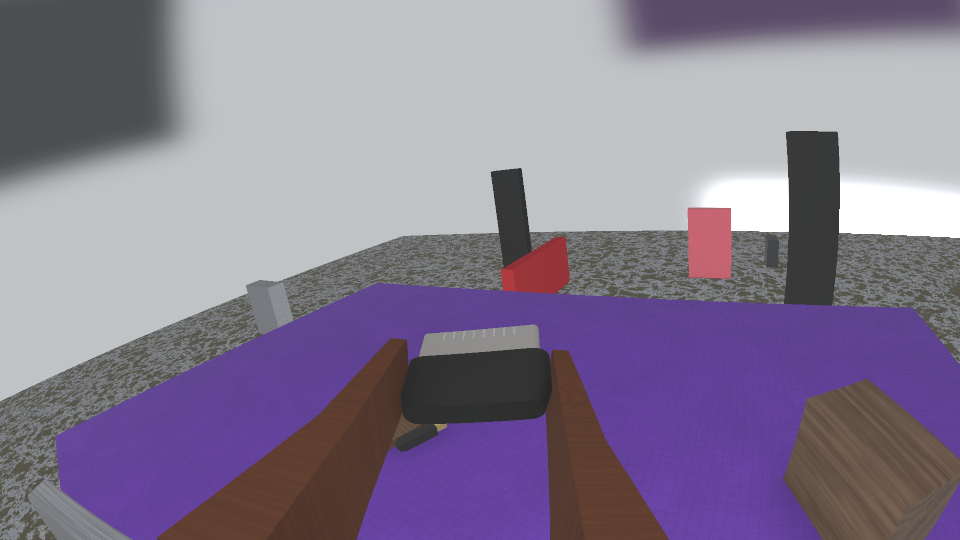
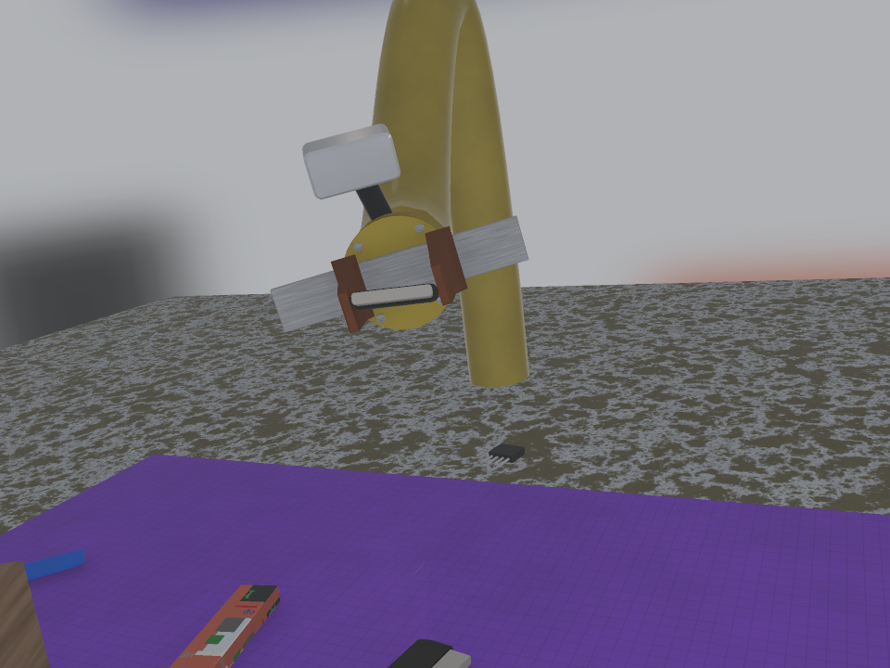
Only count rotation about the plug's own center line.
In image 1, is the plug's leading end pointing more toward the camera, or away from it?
away
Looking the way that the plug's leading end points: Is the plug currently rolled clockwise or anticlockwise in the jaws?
anticlockwise
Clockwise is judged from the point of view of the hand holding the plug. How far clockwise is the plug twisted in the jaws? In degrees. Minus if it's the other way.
-10
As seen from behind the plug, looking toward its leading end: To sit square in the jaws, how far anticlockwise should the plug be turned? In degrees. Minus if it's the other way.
-10
